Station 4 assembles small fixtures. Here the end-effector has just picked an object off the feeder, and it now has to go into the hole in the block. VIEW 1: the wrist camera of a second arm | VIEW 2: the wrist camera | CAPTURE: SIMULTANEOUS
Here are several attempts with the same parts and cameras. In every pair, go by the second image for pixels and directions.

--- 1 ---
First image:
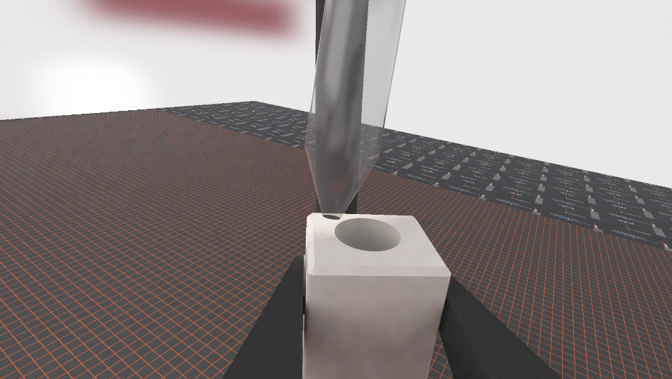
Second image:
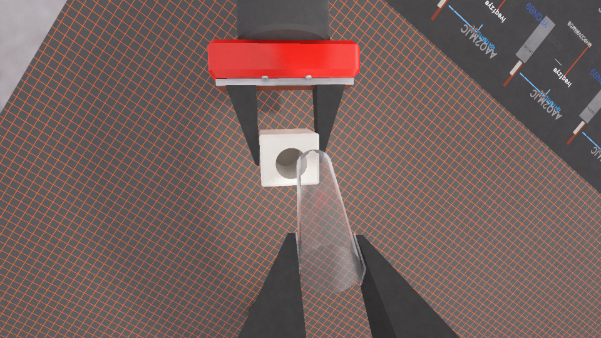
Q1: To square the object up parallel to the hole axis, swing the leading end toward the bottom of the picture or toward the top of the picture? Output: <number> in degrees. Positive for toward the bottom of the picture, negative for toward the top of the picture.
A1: 13
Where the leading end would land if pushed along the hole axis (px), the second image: (310, 152)
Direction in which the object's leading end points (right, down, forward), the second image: [-0.02, -0.41, 0.91]

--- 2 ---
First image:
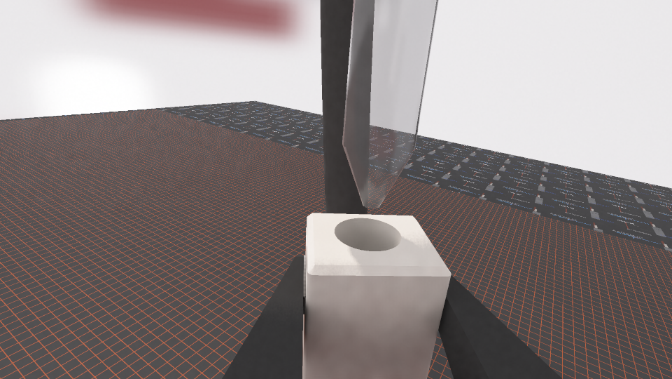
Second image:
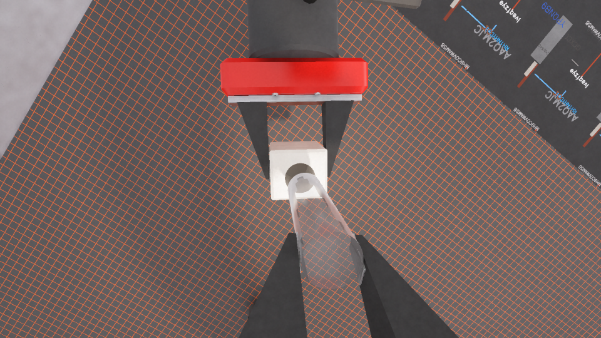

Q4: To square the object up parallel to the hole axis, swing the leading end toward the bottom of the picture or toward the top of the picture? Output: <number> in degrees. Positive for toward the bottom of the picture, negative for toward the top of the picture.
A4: 0
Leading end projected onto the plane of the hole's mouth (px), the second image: (300, 178)
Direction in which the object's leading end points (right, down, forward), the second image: [-0.09, -0.21, 0.97]

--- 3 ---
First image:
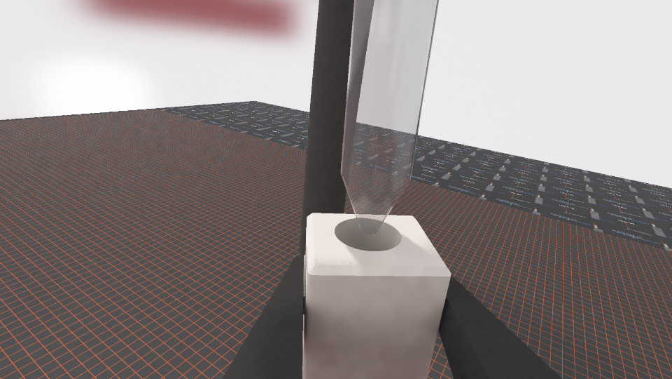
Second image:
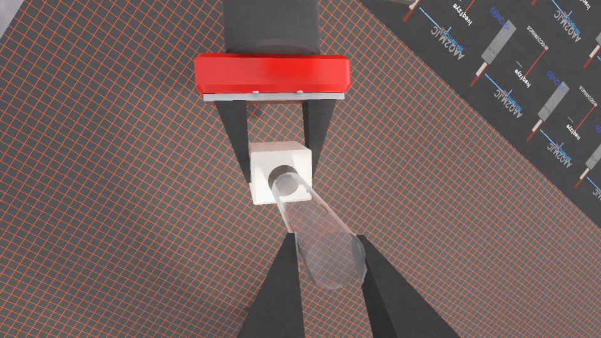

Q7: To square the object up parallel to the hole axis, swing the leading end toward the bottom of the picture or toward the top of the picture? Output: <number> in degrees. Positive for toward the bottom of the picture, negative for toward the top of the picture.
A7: 0
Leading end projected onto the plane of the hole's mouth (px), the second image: (283, 181)
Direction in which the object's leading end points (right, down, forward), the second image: [-0.21, -0.21, 0.95]

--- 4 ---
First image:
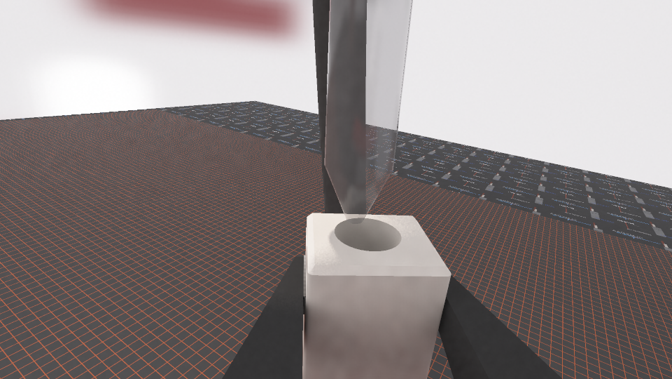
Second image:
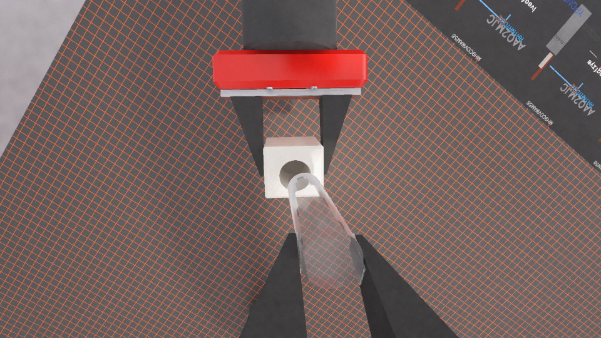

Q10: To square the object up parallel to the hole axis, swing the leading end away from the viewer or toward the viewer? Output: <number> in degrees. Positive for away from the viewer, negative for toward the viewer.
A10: -1
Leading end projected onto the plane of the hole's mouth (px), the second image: (301, 180)
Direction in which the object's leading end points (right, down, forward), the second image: [-0.09, -0.21, 0.97]

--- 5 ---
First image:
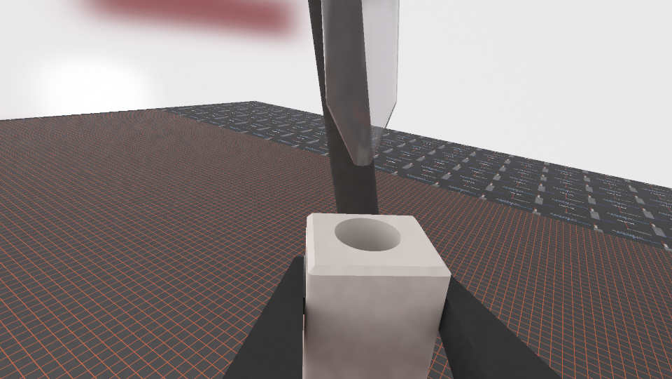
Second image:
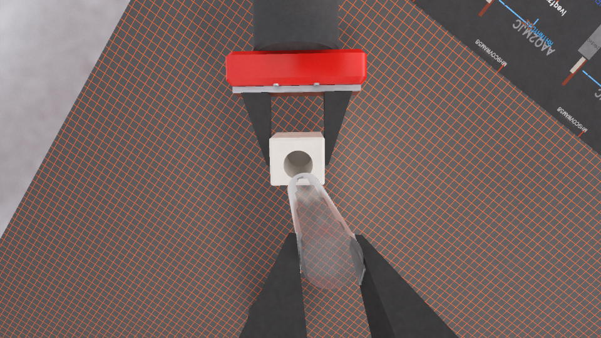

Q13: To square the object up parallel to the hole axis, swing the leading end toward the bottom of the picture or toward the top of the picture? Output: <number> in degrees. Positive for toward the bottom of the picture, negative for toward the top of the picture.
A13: 0
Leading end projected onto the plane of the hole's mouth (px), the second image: (302, 174)
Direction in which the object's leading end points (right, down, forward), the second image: [-0.09, -0.21, 0.97]
